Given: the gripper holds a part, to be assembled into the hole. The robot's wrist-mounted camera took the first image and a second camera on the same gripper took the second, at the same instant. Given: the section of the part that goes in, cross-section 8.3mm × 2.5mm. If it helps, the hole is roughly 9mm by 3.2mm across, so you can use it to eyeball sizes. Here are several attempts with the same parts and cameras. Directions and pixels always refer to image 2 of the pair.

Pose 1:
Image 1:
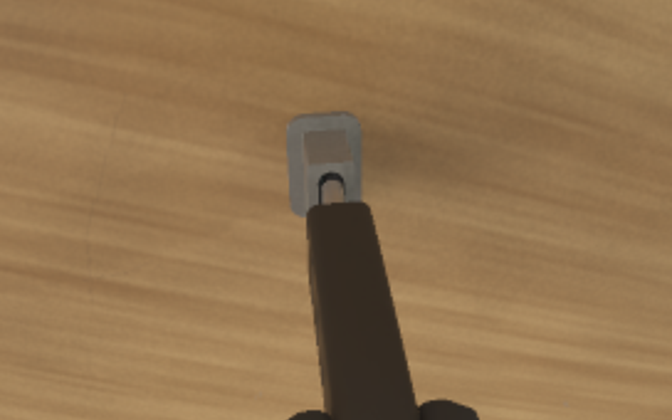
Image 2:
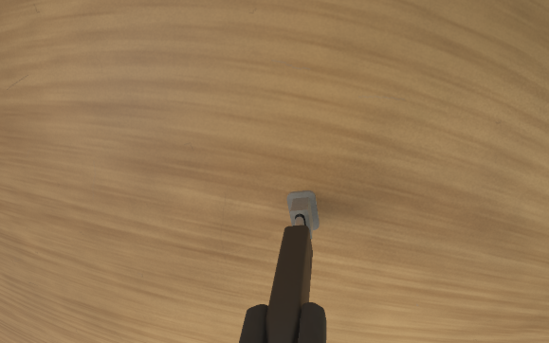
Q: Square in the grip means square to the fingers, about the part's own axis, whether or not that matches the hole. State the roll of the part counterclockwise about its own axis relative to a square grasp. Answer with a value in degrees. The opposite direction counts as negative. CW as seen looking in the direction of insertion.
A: 0.0

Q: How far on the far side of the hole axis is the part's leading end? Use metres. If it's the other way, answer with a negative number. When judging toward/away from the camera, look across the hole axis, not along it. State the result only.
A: 0.0000

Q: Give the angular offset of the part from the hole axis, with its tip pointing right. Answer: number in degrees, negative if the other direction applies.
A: 0.0

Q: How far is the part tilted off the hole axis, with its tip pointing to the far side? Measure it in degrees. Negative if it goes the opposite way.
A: 0.0
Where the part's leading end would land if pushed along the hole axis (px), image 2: (301, 225)

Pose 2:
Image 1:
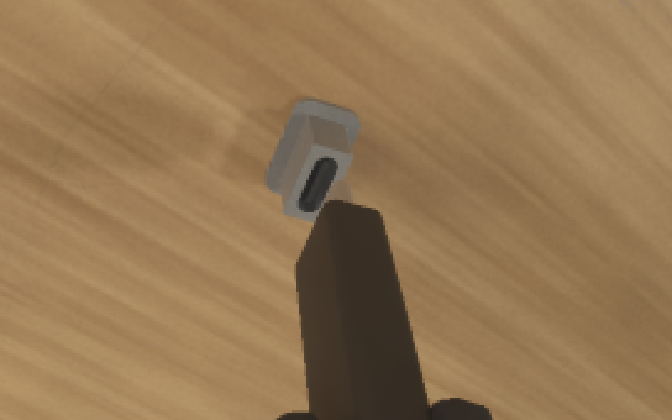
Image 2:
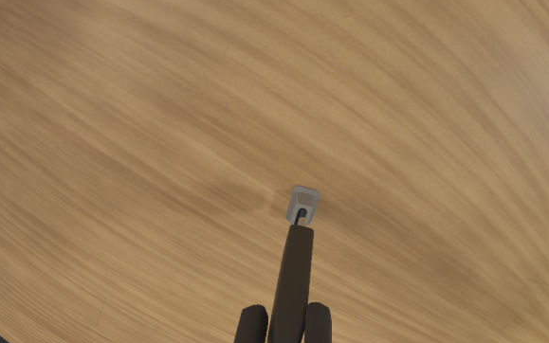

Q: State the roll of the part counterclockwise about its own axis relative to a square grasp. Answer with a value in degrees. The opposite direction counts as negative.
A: -21.9

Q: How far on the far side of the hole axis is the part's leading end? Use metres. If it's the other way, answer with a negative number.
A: -0.0018

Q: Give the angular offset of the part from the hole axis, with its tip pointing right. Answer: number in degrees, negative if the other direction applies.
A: 0.0

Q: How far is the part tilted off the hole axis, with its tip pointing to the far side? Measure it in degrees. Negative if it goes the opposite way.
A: 0.0
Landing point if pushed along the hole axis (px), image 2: (302, 214)

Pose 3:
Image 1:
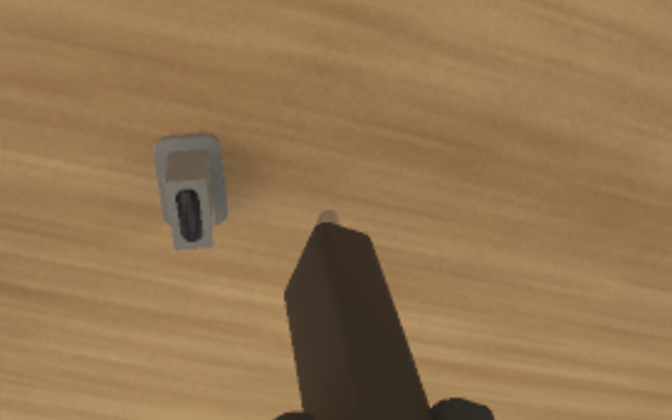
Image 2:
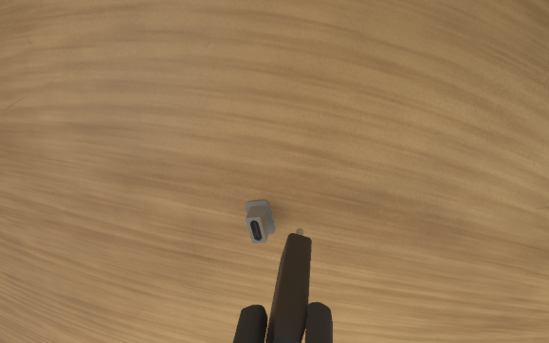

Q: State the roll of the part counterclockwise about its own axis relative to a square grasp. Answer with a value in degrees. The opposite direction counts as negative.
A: -24.9

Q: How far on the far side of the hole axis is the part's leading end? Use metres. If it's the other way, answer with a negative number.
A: -0.0089

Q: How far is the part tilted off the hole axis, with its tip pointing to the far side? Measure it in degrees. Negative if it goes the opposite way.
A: 6.8
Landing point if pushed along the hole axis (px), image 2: (300, 220)

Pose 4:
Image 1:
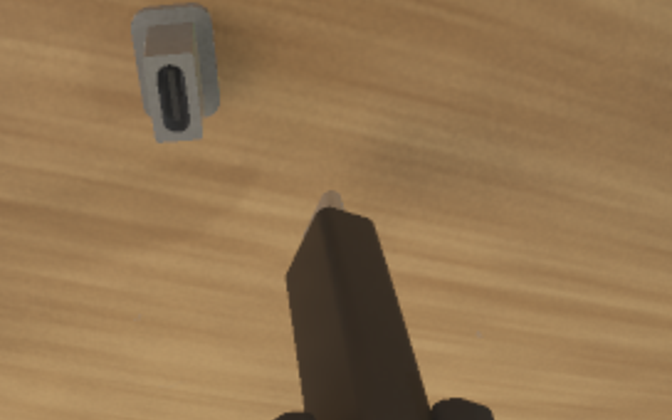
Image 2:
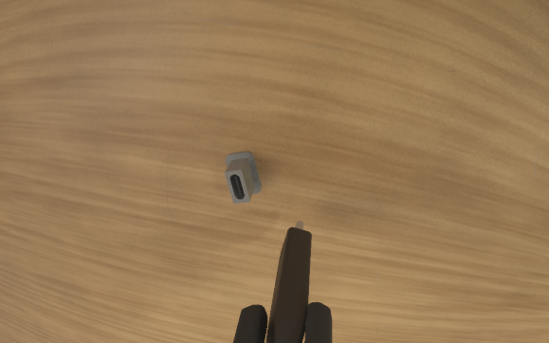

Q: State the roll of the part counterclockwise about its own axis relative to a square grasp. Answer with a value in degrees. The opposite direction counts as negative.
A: -24.9

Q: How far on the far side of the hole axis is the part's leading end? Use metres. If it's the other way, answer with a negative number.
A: 0.0086

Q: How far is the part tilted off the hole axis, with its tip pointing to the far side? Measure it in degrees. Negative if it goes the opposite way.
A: 5.7
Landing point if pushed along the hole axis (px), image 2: (297, 227)

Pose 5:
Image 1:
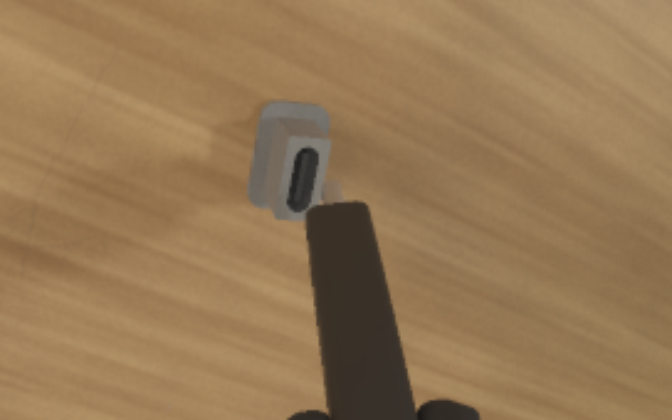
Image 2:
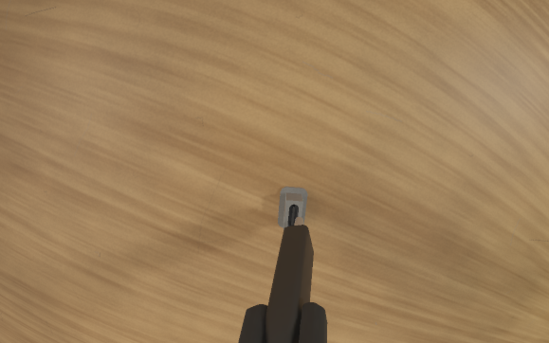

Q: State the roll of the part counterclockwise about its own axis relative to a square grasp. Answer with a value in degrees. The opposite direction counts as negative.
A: 3.0

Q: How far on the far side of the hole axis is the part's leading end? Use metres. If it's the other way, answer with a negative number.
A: 0.0013

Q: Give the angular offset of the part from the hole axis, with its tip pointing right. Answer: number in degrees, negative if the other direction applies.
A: 9.2

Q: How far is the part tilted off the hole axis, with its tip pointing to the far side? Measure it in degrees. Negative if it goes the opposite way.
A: -10.0
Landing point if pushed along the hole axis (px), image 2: (300, 219)
